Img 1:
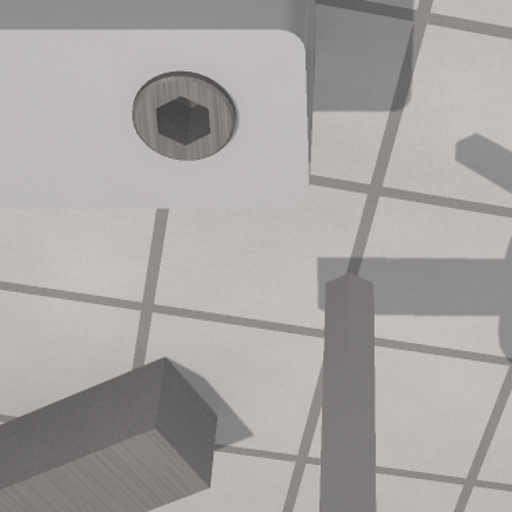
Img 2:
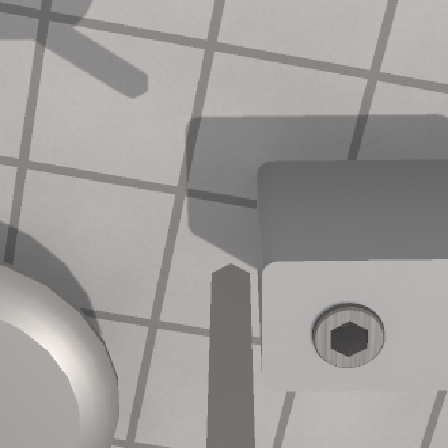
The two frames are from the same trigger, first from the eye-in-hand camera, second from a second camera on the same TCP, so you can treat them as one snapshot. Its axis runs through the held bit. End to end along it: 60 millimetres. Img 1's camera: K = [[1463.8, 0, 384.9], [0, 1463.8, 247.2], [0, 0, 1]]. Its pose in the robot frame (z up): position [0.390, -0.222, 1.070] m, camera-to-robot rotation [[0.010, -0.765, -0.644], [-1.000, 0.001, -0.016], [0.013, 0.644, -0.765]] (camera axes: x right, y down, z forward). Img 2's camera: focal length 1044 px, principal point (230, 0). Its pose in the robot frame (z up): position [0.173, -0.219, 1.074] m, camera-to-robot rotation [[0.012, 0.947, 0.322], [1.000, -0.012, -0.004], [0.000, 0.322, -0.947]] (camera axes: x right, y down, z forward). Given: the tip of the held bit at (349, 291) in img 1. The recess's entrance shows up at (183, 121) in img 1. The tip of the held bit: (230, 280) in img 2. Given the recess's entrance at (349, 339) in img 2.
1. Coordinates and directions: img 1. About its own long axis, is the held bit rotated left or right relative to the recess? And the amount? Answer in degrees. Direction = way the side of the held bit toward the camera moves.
Right, 1 degree
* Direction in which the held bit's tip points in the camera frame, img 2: [0.00, -0.32, 0.95]
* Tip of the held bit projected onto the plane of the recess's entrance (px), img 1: (350, 239)
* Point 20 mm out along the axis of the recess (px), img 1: (166, 224)
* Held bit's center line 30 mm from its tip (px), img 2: (230, 413)
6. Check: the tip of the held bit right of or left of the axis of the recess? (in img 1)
Right
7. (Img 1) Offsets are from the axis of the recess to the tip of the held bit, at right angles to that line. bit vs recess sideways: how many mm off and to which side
22.0 mm, right
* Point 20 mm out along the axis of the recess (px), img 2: (363, 420)
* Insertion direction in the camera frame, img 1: [-0.01, -0.64, 0.77]
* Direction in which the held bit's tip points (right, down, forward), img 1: [-0.01, -0.64, 0.77]
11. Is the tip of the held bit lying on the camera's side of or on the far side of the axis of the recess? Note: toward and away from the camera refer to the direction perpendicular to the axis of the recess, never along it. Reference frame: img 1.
Far side
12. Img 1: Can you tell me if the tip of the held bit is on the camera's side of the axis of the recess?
No
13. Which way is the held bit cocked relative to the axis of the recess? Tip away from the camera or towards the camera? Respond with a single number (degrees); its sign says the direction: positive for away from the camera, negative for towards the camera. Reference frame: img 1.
0
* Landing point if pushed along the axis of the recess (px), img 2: (230, 245)
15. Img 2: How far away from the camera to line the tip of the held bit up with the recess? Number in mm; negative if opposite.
20.4
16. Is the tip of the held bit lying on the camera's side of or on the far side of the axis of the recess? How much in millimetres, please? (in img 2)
Camera's side, 20.4 mm
